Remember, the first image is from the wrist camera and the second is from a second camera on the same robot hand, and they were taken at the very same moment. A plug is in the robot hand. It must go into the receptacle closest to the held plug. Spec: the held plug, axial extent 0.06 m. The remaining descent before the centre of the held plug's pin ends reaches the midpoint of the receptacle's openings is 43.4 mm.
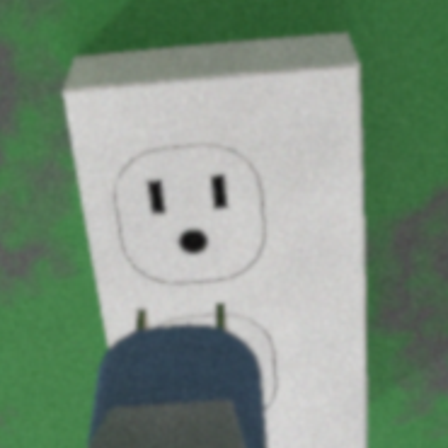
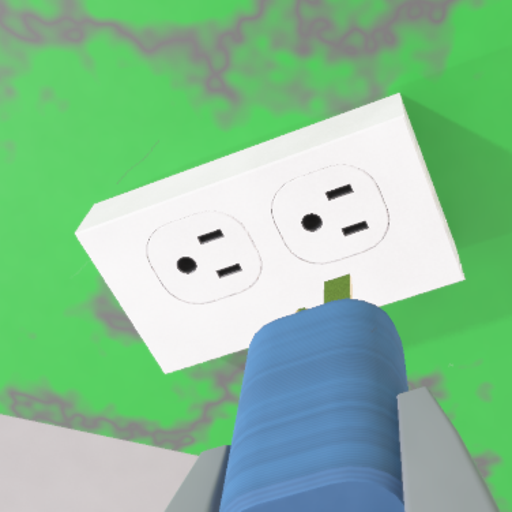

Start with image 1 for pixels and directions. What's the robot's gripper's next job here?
It's lined up and straight, so guide it straight in.
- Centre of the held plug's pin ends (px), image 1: (186, 345)
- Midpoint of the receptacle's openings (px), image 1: (190, 216)
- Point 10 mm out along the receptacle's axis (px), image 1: (189, 241)
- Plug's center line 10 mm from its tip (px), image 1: (185, 382)
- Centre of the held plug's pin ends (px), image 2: (327, 307)
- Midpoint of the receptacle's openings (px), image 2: (330, 216)
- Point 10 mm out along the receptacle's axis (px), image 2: (330, 233)
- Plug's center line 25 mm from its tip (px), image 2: (325, 382)
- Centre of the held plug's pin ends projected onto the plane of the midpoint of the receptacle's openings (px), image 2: (330, 216)
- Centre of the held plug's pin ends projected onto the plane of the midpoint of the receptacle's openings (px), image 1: (190, 217)

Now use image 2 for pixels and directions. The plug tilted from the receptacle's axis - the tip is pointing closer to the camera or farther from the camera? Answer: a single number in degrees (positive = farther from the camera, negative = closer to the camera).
0
